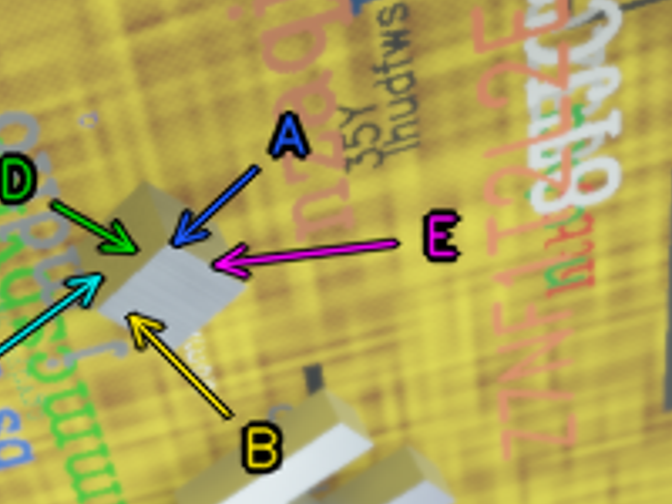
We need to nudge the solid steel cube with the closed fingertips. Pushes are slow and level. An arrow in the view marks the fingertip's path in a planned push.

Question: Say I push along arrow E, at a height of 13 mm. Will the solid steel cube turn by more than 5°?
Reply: No
